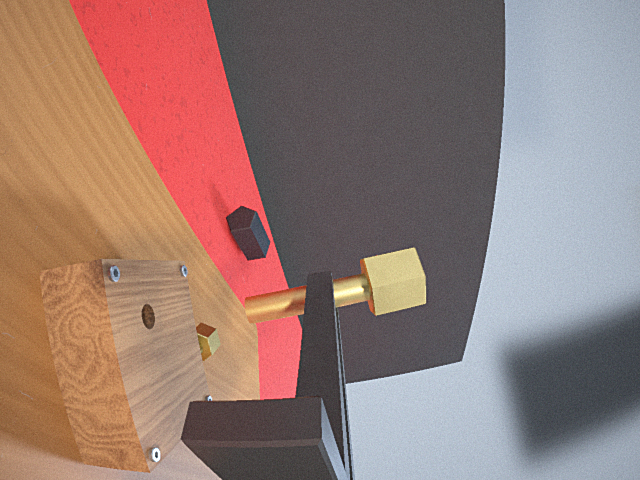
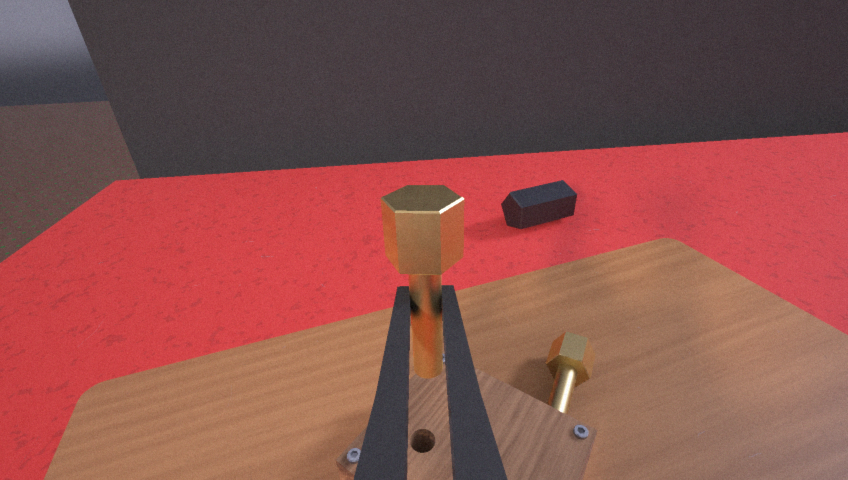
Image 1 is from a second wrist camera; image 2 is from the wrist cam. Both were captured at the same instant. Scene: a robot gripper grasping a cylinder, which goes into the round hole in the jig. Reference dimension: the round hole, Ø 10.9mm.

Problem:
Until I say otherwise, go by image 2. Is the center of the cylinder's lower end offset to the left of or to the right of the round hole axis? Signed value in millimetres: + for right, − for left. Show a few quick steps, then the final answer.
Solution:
Leading end at (428, 367), round hole at (422, 440)
Gap along the axis ≈ 44.1 mm
Pushed straight in, it lands at (430, 440)
Its miss has a component of 8.1 px right
Scale that way ≈ 2.36 px/mm
Offset = 8.1 / 2.36 = 3.4 mm
So: 3.4
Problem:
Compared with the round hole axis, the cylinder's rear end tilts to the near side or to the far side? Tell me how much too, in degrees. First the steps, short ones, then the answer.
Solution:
If it were straight, the cylinder would be seen about 42° from end-on
It's seen about 45° from end-on
Its rear end leans 45 - 42 = 3° to the far side, so its leading end points to the near side
So: Far side, 3 degrees
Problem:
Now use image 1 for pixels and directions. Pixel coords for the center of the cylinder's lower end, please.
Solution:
(248, 310)
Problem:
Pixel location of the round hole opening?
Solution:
(148, 316)
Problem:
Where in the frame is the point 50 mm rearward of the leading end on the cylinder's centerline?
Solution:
(374, 284)
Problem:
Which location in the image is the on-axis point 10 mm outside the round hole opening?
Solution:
(168, 314)
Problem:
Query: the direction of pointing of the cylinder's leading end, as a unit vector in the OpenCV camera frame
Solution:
[-0.98, 0.21, 0.00]
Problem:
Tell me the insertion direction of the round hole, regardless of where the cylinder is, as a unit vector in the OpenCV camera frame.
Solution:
[-0.98, 0.17, 0.05]
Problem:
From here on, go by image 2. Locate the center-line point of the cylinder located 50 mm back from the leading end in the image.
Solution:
(423, 248)
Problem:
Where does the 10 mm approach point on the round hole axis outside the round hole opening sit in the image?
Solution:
(421, 425)
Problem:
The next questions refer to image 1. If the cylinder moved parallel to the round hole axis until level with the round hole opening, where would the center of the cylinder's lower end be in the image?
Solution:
(151, 322)
